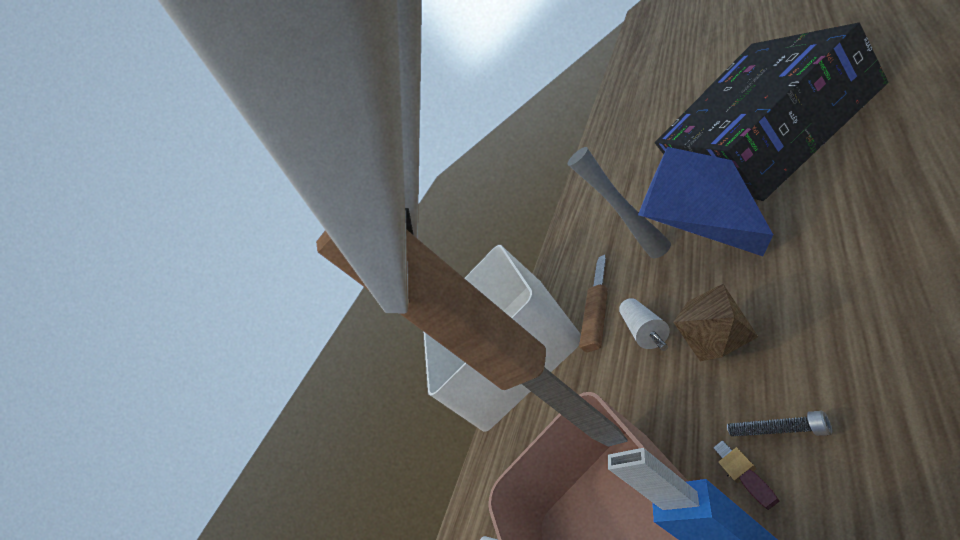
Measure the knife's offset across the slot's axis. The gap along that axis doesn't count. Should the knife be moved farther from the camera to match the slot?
No
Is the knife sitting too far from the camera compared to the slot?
Yes
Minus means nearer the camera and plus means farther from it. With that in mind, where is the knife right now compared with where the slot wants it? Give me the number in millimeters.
+2.3 mm
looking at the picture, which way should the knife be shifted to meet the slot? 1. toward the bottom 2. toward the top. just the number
1
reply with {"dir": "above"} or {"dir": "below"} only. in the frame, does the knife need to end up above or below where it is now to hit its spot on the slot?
{"dir": "below"}
